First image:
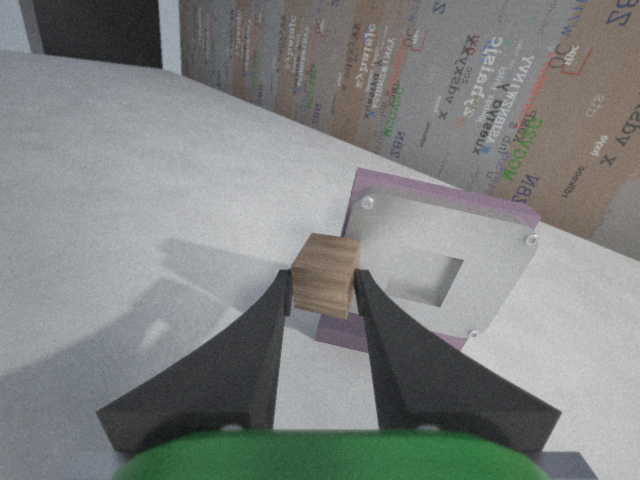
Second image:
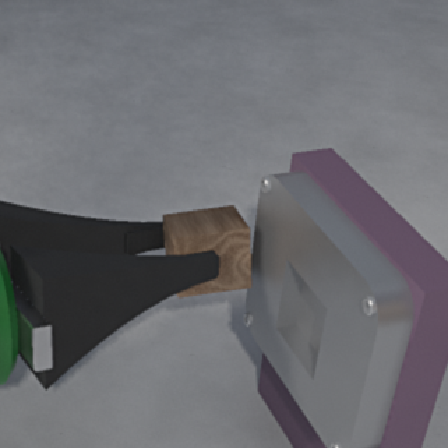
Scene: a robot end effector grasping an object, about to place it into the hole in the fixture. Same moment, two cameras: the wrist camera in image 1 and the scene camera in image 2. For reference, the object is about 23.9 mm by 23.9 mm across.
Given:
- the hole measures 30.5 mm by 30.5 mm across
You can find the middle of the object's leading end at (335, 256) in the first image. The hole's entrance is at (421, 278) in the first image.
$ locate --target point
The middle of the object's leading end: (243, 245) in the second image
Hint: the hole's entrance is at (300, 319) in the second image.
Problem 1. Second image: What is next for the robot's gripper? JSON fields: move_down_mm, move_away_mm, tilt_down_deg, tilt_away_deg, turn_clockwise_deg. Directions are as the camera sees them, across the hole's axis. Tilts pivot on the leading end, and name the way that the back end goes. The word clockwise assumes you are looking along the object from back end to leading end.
{"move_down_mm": 29.5, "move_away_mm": -33.0, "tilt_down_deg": 1, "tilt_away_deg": -10, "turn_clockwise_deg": 11}
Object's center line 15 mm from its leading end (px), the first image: (327, 274)
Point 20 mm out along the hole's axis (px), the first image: (428, 304)
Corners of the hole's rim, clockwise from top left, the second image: (286, 258), (327, 309), (313, 380), (276, 327)
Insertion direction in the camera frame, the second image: [0.95, -0.17, 0.26]
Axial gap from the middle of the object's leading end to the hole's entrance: 2.7 mm
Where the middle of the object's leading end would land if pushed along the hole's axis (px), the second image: (249, 244)
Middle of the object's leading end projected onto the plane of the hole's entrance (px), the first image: (336, 253)
